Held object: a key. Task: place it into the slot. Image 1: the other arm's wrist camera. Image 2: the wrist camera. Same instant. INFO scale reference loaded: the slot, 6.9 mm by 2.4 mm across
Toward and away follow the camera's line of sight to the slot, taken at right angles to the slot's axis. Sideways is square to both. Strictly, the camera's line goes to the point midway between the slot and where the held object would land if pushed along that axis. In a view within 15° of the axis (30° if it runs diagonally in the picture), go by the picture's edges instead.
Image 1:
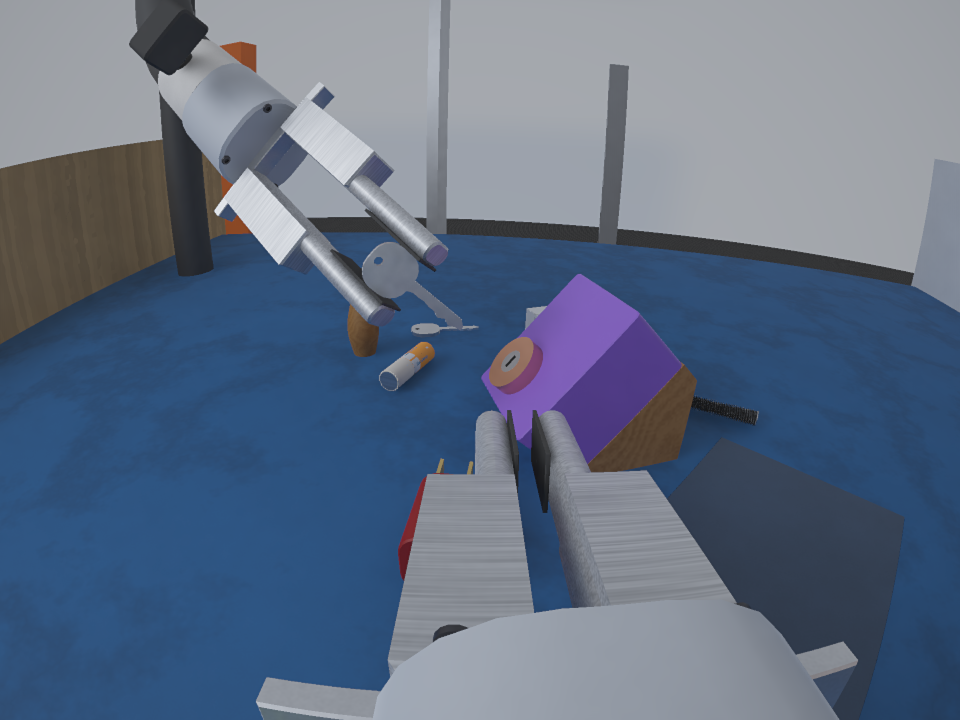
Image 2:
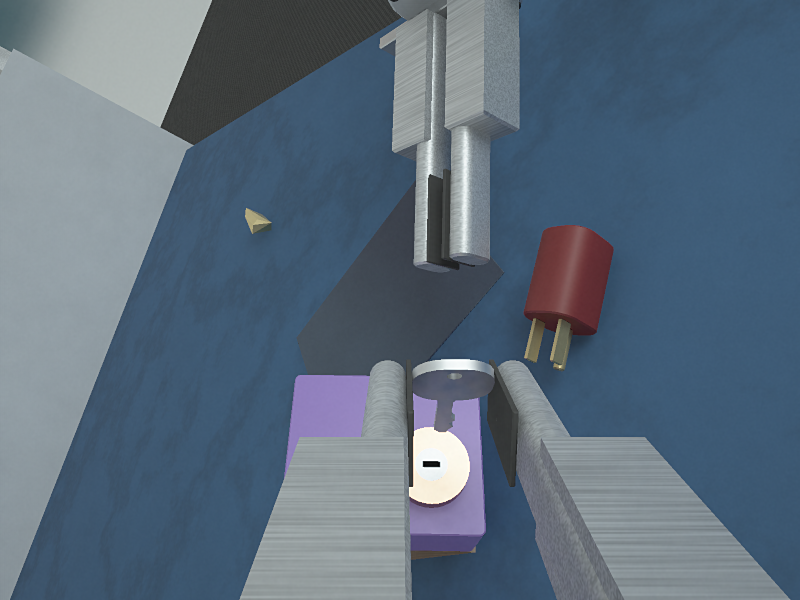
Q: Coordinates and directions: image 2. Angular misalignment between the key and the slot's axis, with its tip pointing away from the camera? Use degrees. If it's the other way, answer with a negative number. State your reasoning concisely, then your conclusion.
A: If it were straight, the key would be seen about 18° from end-on
It's seen about 18° from end-on
Its tail end leans 18 - 18 = 0°
=> 0
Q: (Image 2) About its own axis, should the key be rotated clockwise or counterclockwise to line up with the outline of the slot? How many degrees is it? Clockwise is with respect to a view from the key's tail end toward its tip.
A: 1° clockwise
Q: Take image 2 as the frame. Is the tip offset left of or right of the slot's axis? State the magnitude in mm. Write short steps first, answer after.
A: Tip at (442, 430), slot at (431, 464)
Gap along the axis ≈ 32.7 mm
Pushed straight in, it lands at (437, 456)
Its miss has a component of 4.8 px right
Scale that way ≈ 2.64 px/mm
Offset = 4.8 / 2.64 = 1.8 mm
=> 1.8 mm right
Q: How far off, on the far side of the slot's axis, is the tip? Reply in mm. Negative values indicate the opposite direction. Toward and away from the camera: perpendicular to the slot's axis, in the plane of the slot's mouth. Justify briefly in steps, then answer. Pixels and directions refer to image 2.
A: Image 2: tip at (442, 430), slot at (431, 464)
Image 1: tip at (461, 328), slot at (510, 361)
Let g be the gap along the axis, d the offset away from image 2's camera, and s the offset to the right in image 2
s ≈ 1.8 mm
In image 2 it looks 11.6 mm out along the axis: 0.26 g + 0.97 d - 0.01 s = 11.6
In image 1 it looks 26.8 mm out along the axis: 0.86 g - 0.49 d + 0.16 s = 26.8
Solving: g = 32.7 mm, d = 3.2 mm
=> 3.2
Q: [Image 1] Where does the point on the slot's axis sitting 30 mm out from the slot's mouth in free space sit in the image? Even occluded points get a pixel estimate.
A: (467, 325)
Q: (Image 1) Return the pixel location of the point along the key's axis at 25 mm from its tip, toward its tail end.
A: (420, 295)
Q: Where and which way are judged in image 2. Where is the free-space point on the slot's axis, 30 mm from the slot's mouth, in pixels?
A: (435, 440)
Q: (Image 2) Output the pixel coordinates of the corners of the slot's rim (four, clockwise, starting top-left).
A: (422, 461), (440, 461), (440, 467), (422, 467)
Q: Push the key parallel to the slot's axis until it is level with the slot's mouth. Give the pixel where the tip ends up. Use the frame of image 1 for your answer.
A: (509, 367)
